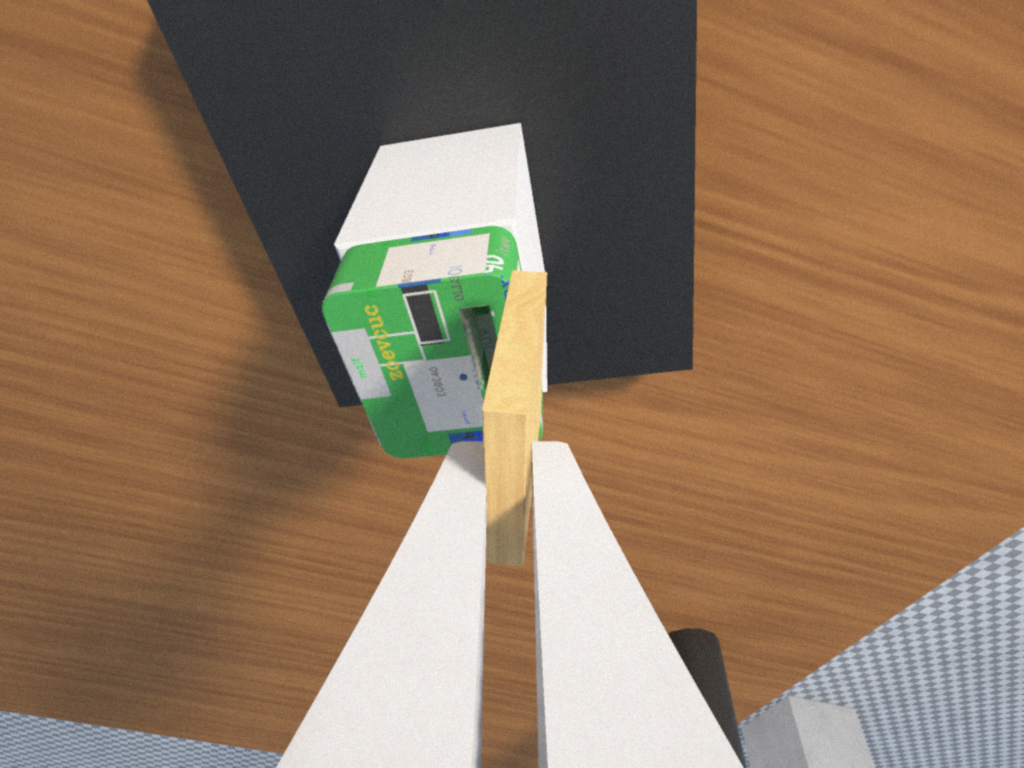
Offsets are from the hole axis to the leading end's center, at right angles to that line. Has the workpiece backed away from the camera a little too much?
No

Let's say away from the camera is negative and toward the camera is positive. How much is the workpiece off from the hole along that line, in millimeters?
+17 mm

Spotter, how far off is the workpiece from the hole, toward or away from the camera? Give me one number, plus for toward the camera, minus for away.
+17 mm

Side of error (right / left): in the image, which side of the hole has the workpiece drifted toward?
Right

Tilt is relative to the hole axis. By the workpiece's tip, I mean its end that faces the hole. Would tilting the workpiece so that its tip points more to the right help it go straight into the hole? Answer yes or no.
no

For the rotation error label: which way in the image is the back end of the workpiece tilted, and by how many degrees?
Left, 5°

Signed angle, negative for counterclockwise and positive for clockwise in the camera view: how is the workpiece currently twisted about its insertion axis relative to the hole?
10°
